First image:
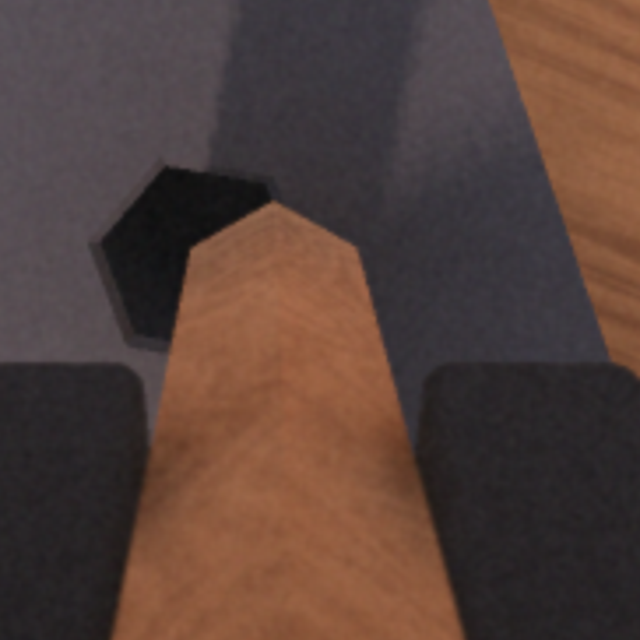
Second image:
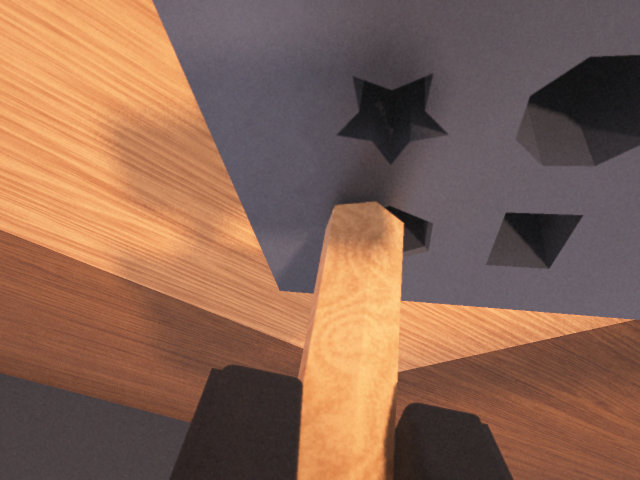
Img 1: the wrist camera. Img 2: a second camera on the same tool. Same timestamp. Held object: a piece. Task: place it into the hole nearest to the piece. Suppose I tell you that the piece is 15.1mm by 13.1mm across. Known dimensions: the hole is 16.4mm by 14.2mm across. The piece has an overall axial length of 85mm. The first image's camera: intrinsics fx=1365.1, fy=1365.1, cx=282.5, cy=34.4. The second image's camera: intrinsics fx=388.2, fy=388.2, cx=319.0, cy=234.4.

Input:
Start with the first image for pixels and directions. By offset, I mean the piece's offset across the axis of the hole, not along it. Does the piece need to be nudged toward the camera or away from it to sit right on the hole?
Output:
Toward it
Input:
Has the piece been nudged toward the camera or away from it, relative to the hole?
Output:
Away from it
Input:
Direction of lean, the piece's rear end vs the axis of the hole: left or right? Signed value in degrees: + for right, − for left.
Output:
0
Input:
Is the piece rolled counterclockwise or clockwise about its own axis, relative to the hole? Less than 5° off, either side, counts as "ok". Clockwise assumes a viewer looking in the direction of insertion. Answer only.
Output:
Clockwise
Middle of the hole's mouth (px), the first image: (199, 262)
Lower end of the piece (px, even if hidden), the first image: (273, 291)
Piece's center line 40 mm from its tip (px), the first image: (281, 515)
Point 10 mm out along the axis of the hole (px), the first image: (193, 298)
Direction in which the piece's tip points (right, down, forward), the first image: [-0.02, -0.10, 0.99]
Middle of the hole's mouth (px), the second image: (389, 236)
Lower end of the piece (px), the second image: (363, 222)
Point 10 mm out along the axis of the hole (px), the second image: (386, 279)
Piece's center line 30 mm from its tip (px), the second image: (345, 382)
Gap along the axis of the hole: 0 mm
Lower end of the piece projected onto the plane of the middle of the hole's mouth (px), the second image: (364, 221)
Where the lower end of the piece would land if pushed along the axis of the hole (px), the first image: (273, 290)
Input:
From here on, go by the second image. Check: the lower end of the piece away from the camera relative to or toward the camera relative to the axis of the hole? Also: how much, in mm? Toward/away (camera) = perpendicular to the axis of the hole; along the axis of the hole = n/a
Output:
Toward, 4 mm
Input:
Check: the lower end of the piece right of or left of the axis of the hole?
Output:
Left
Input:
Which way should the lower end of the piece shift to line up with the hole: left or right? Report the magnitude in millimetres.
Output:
Right, 5 mm
